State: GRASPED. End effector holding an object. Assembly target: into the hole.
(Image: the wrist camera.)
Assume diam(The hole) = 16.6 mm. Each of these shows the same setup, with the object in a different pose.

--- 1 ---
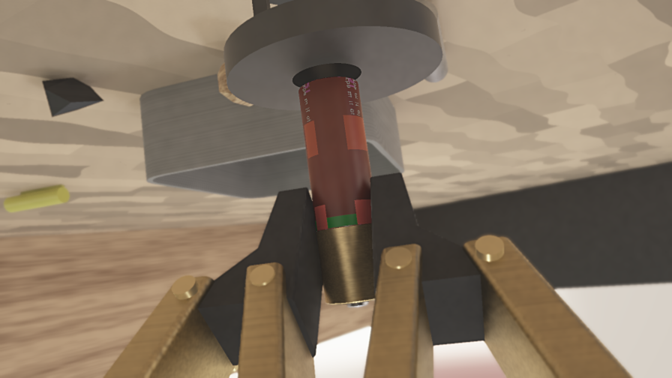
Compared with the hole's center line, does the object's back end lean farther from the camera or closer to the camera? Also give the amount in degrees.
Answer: 0.0 degrees

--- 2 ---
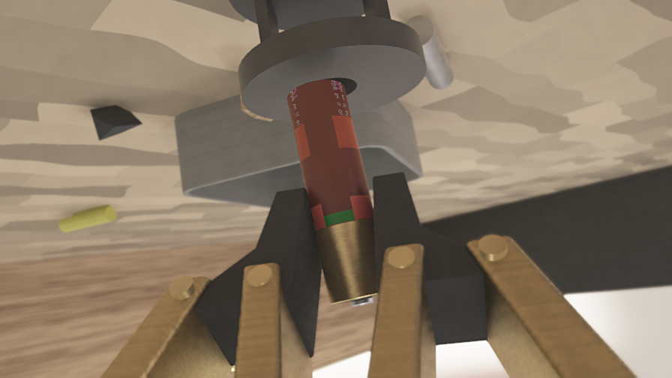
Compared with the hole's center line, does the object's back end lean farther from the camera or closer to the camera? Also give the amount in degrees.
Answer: Closer, 3.1 degrees

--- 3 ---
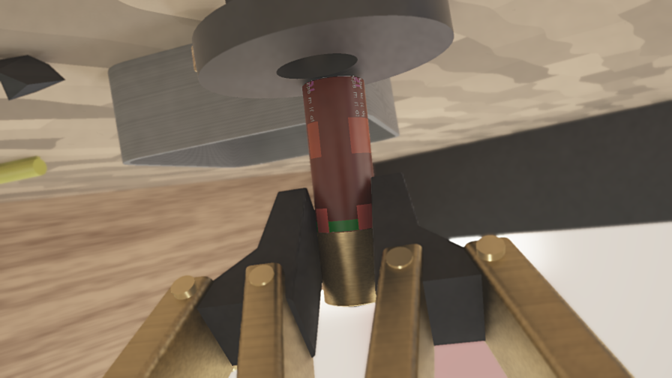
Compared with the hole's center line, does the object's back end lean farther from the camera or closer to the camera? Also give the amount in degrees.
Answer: Farther, 0.3 degrees

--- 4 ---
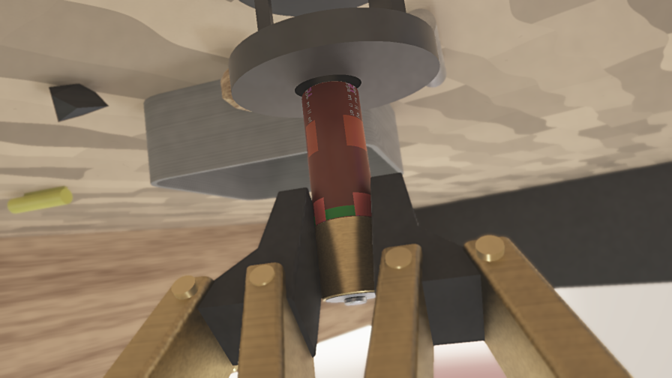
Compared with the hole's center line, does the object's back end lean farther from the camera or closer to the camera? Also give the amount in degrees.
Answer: Closer, 11.9 degrees

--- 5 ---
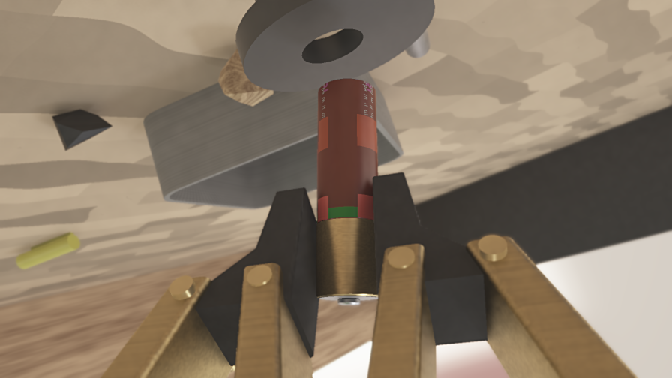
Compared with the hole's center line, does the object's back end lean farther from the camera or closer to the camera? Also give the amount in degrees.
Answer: Closer, 10.1 degrees

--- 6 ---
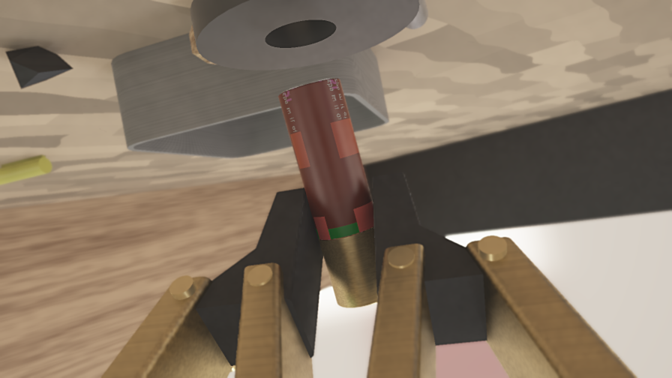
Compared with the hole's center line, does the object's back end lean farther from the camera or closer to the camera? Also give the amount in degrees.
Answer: Farther, 7.2 degrees

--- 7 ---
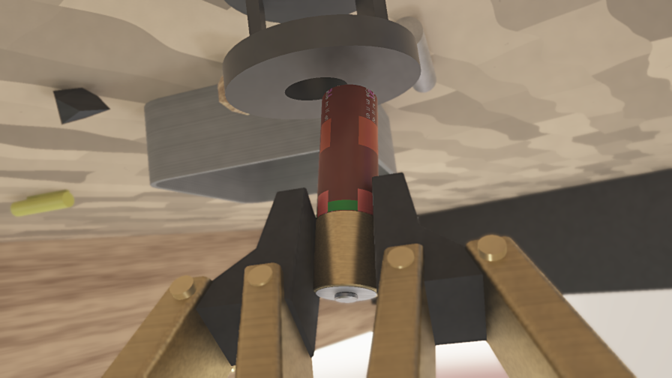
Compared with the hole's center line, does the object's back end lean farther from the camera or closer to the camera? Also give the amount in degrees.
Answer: Closer, 18.1 degrees
